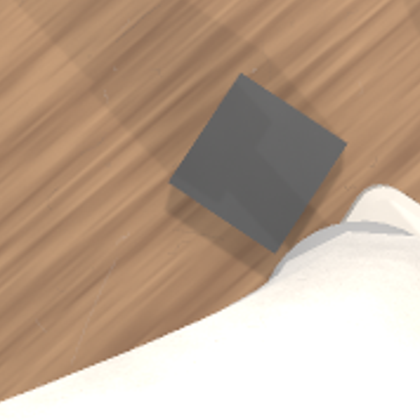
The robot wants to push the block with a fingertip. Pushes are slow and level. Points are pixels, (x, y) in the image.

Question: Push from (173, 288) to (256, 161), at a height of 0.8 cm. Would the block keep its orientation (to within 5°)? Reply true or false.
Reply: true
